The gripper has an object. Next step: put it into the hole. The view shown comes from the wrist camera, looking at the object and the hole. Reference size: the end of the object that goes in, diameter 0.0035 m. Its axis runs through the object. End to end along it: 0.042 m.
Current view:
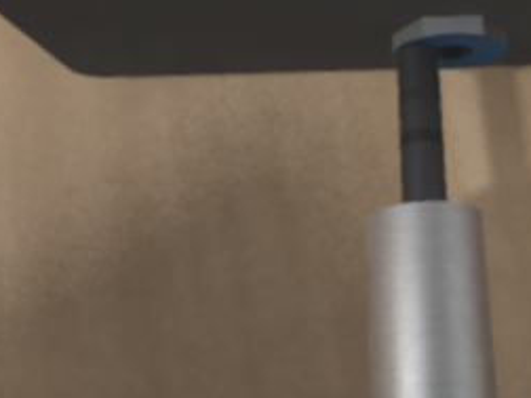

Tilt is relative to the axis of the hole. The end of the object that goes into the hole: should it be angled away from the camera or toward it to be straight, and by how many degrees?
Toward the camera, 6.9°
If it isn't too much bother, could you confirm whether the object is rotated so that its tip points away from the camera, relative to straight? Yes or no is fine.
Yes
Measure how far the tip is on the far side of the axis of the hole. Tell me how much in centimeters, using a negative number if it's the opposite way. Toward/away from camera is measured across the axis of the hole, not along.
-0.23
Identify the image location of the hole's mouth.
(450, 52)
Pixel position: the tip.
(417, 48)
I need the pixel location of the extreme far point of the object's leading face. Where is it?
(417, 54)
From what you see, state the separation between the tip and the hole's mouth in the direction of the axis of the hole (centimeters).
0.03
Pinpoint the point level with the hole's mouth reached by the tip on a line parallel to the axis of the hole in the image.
(417, 45)
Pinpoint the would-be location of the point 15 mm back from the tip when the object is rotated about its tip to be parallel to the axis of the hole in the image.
(423, 234)
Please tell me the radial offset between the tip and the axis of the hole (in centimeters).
0.36
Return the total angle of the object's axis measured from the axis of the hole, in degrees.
7.0
